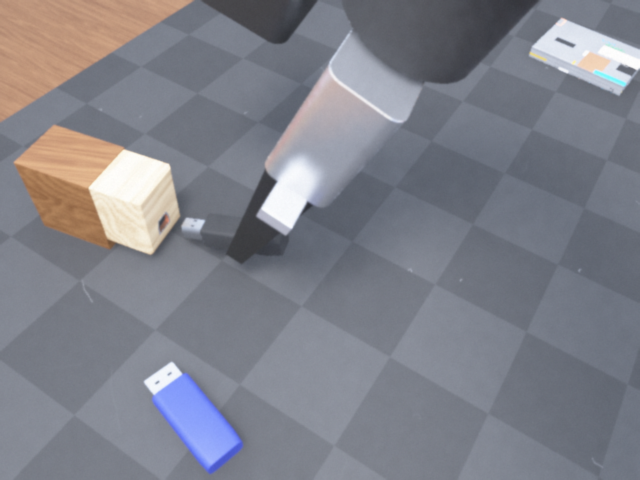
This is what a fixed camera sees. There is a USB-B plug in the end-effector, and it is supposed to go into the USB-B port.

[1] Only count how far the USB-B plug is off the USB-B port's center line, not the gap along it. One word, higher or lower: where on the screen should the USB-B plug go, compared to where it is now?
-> lower
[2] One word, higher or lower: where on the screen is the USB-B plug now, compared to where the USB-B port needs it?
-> higher
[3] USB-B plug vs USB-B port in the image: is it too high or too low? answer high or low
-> high
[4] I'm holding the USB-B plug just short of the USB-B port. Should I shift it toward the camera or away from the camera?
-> I should shift it toward the camera.
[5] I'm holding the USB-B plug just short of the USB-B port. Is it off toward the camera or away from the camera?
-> It's off away from the camera.
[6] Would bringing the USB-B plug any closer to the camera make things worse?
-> No
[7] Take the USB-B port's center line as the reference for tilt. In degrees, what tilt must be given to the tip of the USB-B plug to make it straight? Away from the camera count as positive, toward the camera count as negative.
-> -4°
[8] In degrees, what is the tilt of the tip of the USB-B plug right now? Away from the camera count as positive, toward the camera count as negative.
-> +4°
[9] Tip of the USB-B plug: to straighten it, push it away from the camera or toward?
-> Toward
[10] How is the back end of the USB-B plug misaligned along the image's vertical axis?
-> Tilted up
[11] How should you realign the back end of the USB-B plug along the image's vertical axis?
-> Tilt it down
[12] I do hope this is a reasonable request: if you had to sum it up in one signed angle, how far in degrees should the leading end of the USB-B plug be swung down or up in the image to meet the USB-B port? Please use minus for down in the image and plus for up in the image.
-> +10°
